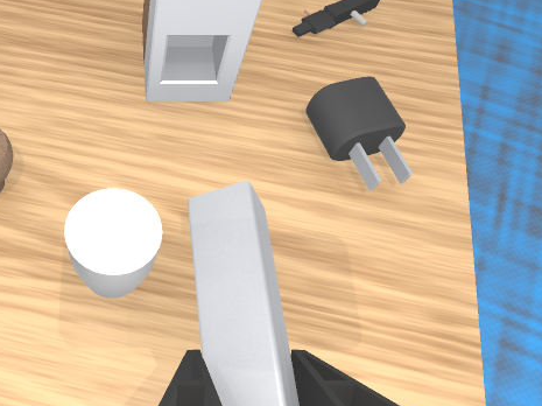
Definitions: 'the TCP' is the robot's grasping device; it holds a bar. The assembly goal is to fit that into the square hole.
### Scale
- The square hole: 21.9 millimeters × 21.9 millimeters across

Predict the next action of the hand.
Twist the bar 31 deg clockwise, as seen from its back end. Shift the bar 6 mm left and 2 mm away from the camera. Then guide it straight in.
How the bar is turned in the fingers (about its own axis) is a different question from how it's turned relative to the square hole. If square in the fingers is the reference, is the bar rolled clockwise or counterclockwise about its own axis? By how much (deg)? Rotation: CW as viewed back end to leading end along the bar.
31 deg counterclockwise
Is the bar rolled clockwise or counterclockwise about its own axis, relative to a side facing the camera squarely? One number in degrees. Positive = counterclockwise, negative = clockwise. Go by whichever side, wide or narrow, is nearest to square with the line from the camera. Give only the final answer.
14
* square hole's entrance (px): (193,61)
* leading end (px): (226,204)
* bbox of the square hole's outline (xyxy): [162, 37, 228, 82]
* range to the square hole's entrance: 20.5 cm
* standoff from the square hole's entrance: 67 mm
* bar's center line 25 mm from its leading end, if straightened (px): (235,276)
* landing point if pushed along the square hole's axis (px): (208,53)
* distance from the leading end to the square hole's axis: 6 mm
